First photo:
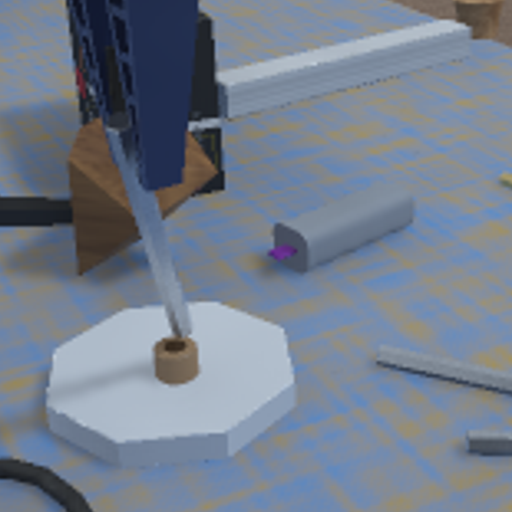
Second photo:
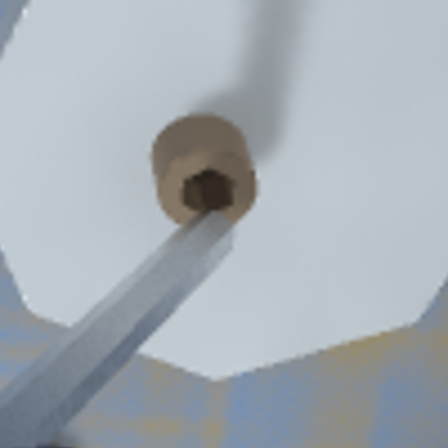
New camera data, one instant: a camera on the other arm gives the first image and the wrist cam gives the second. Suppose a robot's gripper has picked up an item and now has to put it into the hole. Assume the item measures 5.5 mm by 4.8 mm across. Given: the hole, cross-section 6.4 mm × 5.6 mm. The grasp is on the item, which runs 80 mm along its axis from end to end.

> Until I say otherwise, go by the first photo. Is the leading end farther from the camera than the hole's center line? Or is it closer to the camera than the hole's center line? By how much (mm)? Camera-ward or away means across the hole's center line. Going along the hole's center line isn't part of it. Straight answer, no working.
1 mm farther
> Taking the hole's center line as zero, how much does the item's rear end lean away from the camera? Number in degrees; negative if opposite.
-29
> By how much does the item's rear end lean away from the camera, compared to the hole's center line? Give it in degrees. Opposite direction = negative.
-29
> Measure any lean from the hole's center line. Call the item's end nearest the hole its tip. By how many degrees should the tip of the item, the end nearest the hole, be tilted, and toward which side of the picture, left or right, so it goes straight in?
6° to the left
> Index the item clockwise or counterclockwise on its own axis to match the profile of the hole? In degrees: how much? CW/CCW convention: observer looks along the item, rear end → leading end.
1° clockwise
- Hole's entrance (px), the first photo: [174, 346]
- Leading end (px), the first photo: [183, 329]
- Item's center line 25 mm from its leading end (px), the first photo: [166, 275]
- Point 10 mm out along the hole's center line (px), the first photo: [171, 311]
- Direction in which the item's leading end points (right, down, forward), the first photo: [0.09, 0.61, 0.79]
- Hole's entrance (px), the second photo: [207, 192]
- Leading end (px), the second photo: [213, 232]
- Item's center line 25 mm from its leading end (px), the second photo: [140, 303]
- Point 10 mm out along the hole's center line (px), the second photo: [220, 245]
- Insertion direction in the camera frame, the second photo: [0.06, -0.43, 0.90]
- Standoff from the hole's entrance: 4 mm
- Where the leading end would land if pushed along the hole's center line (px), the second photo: [208, 212]
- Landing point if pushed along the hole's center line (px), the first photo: [184, 342]
